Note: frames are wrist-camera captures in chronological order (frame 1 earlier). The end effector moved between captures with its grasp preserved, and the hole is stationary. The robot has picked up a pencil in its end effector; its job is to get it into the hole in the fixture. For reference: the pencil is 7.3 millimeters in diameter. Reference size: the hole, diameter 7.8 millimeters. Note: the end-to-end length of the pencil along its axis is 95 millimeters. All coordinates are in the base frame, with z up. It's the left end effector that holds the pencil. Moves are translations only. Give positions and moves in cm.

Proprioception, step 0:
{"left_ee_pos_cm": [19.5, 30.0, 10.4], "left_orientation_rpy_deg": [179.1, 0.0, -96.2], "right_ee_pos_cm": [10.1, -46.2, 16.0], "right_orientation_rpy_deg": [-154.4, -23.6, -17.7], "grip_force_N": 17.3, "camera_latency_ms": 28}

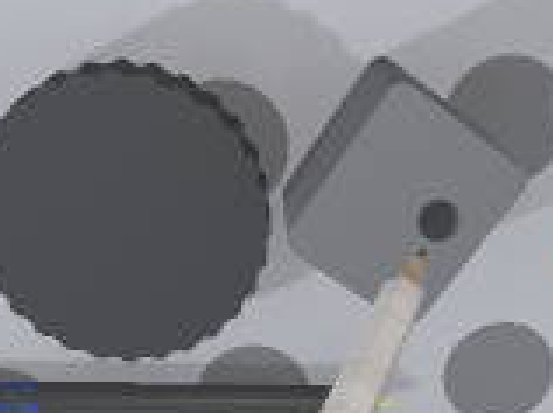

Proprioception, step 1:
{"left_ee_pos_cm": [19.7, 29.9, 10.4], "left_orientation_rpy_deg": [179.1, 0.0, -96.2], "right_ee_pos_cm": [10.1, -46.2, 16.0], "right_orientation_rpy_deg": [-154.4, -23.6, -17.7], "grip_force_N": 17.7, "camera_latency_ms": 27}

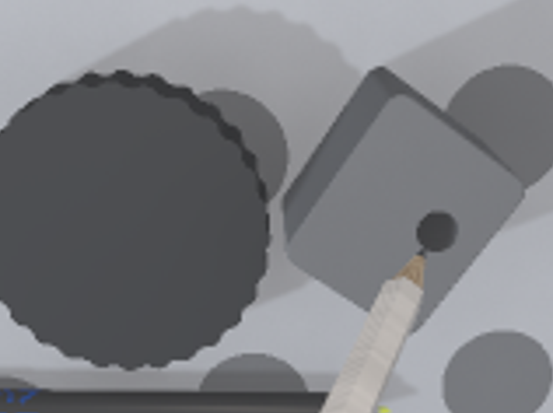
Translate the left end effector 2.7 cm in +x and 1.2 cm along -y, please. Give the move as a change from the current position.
[2.7, -1.2, 0.0]
